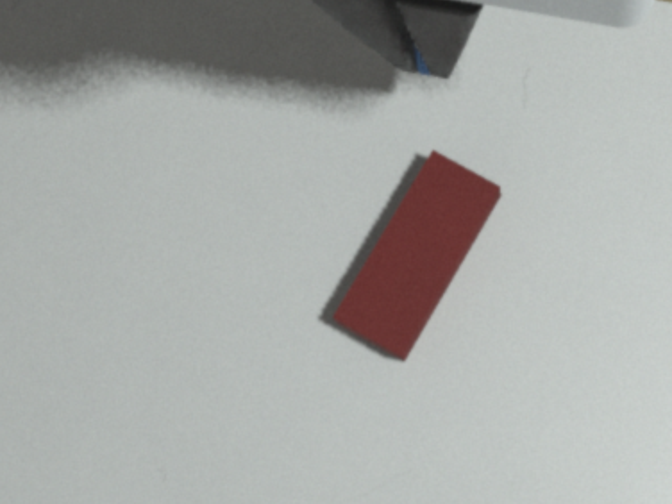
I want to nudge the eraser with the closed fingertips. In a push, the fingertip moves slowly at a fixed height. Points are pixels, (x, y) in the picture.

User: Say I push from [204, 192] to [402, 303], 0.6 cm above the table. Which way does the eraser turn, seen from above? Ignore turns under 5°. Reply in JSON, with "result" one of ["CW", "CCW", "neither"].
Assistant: {"result": "CCW"}
